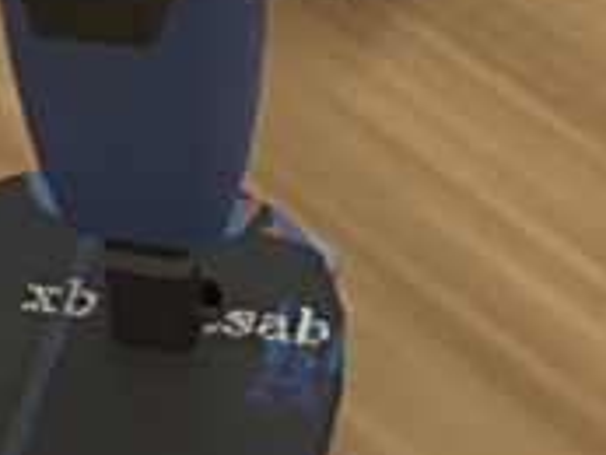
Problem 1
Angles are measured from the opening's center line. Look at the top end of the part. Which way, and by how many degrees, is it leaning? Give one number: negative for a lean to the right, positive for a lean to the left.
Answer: -4°
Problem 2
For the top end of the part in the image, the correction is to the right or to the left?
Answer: left
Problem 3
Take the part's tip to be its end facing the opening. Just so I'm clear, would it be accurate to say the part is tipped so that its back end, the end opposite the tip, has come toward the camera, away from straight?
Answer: No
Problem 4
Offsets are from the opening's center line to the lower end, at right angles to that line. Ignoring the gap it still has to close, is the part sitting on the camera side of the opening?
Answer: Yes
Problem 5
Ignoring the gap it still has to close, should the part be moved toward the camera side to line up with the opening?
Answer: No
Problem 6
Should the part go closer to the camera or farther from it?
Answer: Farther
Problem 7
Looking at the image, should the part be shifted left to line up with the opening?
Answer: No
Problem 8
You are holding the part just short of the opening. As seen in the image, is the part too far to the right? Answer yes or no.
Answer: No
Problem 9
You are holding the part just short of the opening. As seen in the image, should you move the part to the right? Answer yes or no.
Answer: Yes
